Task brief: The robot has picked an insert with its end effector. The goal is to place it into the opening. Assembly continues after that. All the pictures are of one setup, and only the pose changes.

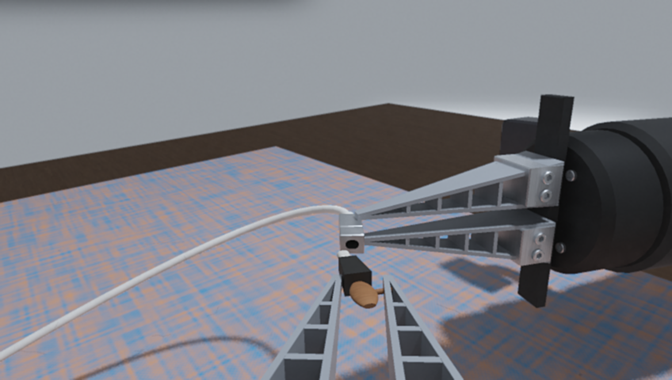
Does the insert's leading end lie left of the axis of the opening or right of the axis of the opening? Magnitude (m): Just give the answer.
0.0038 m left
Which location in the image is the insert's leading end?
[342, 254]
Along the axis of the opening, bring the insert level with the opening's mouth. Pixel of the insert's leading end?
[342, 245]
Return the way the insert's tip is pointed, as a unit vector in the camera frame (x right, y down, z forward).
[-0.21, -0.30, 0.93]

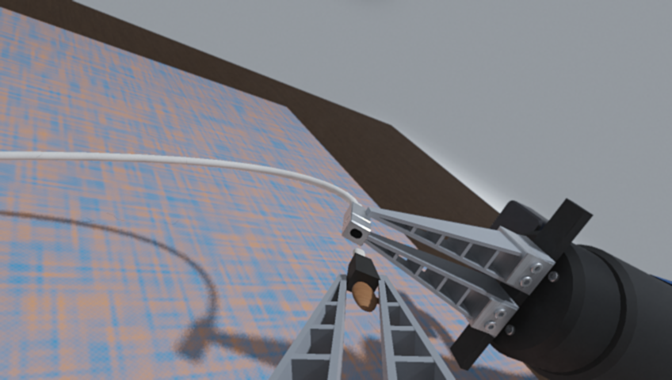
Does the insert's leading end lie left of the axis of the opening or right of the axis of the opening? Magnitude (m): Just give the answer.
0.0012 m right
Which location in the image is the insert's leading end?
[358, 252]
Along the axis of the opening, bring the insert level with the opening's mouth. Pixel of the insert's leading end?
[359, 235]
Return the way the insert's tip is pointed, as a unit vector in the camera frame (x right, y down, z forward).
[-0.01, -0.34, 0.94]

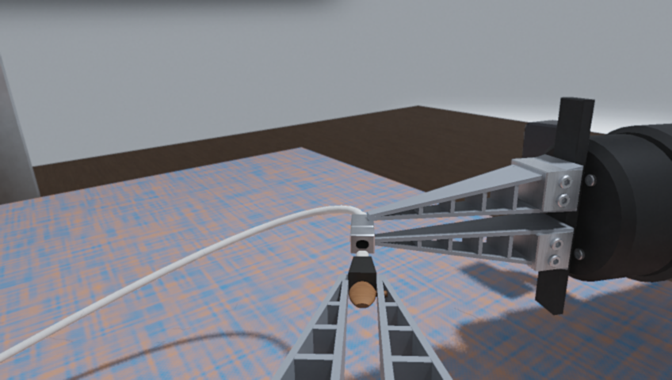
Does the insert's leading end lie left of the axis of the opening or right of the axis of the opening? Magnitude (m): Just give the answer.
0.0000 m
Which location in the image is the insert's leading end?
[362, 254]
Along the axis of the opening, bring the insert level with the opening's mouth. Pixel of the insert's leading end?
[362, 244]
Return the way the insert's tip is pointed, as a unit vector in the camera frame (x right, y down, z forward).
[0.06, -0.29, 0.96]

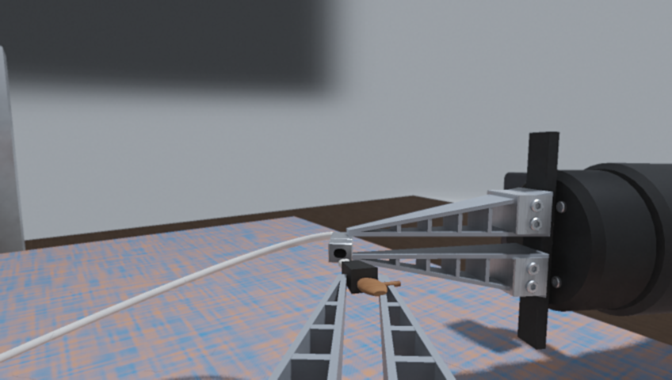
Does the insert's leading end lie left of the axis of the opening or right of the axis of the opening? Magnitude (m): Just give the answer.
0.0020 m right
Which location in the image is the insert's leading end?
[344, 263]
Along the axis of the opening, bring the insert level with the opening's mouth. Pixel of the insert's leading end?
[345, 255]
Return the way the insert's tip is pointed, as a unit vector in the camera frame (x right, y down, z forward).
[-0.28, -0.10, 0.95]
